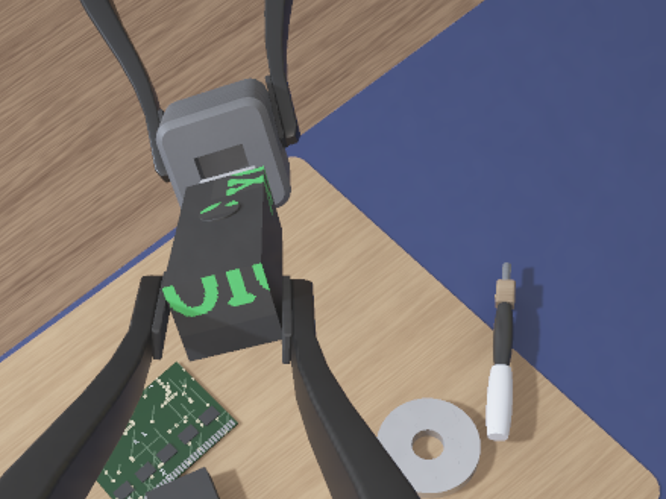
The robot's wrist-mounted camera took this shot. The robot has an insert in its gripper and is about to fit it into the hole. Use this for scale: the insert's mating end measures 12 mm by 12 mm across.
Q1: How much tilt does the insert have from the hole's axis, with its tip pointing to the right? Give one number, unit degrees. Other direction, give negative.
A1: 0

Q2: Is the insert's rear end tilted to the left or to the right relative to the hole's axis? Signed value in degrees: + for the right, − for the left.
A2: 0

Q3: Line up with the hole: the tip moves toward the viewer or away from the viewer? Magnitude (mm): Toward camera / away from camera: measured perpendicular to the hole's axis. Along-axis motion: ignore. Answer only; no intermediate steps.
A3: away, 4.7 mm

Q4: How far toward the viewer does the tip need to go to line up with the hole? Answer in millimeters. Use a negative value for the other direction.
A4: -4.7

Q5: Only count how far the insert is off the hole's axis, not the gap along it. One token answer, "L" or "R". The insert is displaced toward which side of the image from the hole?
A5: R

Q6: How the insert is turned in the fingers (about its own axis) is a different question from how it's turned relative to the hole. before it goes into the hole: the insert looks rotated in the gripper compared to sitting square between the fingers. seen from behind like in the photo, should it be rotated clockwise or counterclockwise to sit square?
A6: clockwise

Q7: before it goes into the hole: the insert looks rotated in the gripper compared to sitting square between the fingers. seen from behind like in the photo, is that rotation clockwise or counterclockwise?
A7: counterclockwise
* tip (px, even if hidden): x=235, y=198
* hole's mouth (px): x=225, y=174
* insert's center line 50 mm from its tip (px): x=224, y=306
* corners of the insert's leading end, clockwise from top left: x=202, y=180, x=254, y=166, x=268, y=215, x=218, y=228
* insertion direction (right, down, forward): [0.05, -0.49, 0.87]
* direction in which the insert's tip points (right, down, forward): [0.05, -0.49, 0.87]
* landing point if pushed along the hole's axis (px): x=239, y=157
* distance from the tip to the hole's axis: 5.5 mm
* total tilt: 0°
